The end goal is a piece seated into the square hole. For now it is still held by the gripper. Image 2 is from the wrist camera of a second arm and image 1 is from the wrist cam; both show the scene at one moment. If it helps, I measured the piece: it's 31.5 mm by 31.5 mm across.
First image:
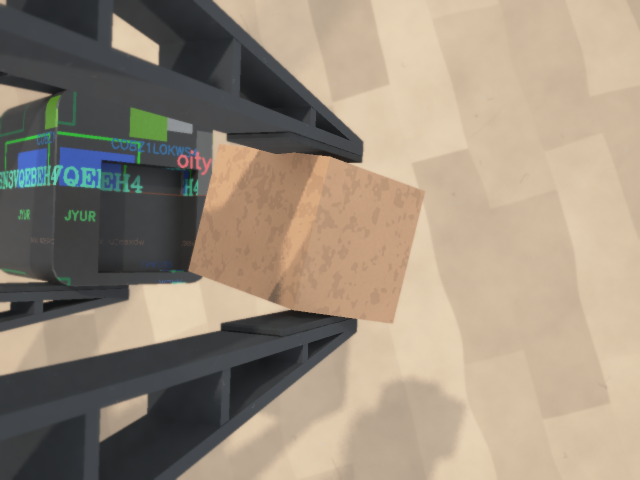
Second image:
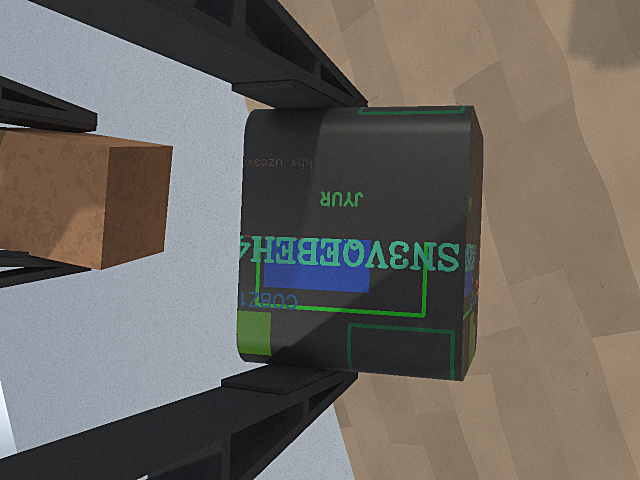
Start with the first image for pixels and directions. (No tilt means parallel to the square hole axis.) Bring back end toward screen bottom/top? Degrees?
Toward screen top, 8°
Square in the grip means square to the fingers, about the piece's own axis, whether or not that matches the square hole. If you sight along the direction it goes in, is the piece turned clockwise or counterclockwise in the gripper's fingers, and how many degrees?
Clockwise, 9 degrees
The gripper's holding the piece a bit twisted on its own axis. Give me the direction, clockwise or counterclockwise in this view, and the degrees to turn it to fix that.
Counterclockwise, 9°
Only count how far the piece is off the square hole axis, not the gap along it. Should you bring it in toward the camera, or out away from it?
In toward the camera
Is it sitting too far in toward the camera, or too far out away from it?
Too far out away from it
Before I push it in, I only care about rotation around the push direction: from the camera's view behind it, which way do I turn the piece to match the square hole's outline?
Counterclockwise
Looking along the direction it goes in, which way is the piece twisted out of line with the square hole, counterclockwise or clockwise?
It's twisted 9° clockwise out of line.
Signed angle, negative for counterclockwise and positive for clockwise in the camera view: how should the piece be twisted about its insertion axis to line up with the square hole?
-9°
